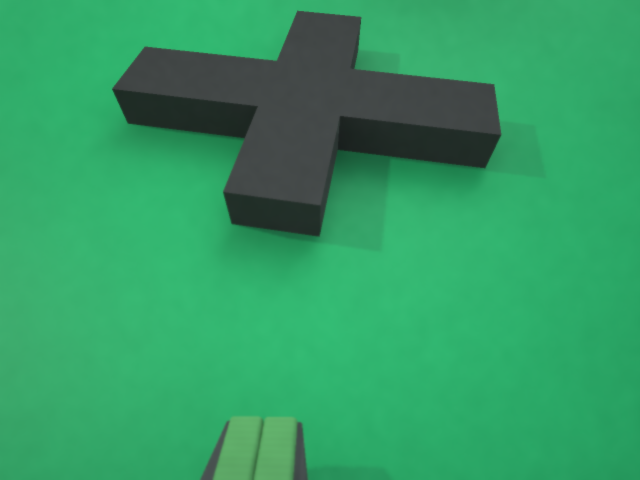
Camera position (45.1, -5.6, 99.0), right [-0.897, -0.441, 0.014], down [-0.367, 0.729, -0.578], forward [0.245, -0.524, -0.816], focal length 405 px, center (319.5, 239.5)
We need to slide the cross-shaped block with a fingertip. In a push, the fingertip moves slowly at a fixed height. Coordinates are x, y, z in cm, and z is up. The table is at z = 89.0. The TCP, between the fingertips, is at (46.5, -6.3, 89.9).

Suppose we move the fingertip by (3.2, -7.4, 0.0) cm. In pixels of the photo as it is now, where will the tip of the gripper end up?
(297, 166)

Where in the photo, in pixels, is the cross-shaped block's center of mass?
(306, 104)

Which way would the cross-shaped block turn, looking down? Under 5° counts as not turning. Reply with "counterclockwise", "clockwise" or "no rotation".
no rotation

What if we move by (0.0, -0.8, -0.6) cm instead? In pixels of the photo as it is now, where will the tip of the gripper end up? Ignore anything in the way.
(286, 416)
